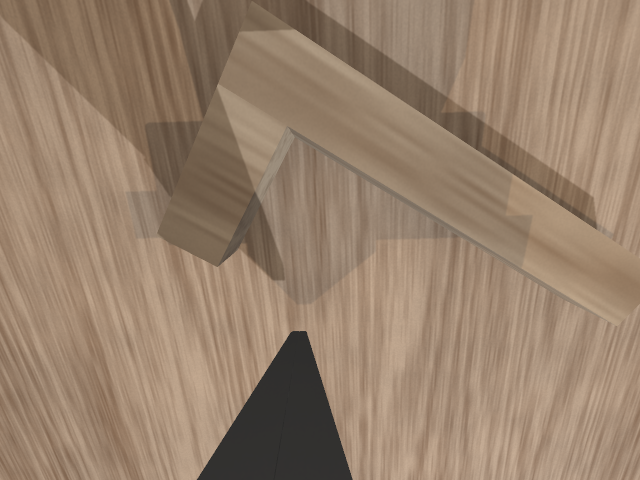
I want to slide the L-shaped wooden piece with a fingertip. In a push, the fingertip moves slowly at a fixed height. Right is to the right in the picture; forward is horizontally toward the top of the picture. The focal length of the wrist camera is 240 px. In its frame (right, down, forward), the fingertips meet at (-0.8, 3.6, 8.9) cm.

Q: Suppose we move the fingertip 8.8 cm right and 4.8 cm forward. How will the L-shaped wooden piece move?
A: It slides, and turns counterclockwise by about 15° (seen from above).

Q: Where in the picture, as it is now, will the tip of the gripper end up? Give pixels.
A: (571, 208)

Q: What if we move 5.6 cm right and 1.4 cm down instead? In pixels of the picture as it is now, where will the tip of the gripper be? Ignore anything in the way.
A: (434, 316)
